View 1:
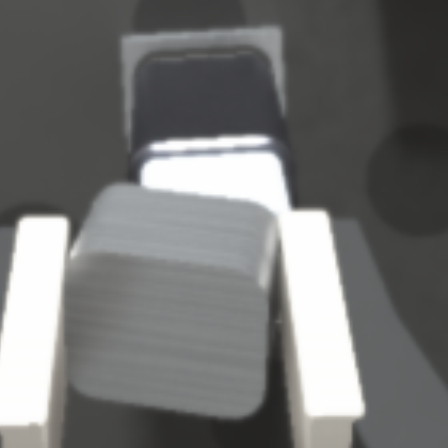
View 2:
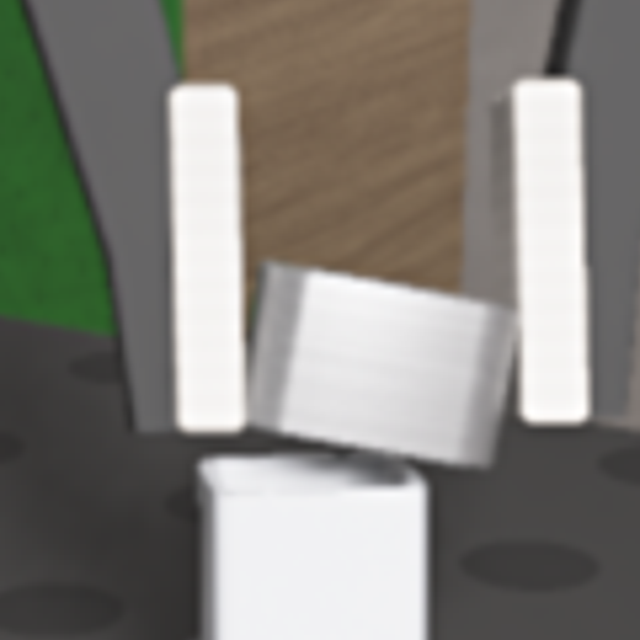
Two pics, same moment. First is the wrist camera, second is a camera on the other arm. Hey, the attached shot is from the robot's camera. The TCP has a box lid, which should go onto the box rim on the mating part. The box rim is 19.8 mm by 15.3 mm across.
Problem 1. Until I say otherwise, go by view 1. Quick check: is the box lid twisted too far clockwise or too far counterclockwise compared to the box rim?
clockwise
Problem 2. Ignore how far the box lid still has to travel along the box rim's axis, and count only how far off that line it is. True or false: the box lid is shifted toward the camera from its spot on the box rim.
True
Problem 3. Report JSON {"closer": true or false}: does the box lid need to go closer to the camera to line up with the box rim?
{"closer": false}
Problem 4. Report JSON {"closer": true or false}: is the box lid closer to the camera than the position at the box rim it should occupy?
{"closer": true}
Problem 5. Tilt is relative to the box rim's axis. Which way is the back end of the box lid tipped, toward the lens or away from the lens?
Away from the lens
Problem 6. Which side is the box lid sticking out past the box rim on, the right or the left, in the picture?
left
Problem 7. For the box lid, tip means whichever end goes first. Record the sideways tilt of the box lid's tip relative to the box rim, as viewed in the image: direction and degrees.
Right, 11.8°
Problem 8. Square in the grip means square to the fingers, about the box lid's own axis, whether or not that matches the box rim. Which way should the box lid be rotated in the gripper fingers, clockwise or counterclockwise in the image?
Counterclockwise
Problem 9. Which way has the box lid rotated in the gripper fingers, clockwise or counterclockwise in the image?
Clockwise
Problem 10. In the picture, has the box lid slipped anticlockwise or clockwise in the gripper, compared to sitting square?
clockwise
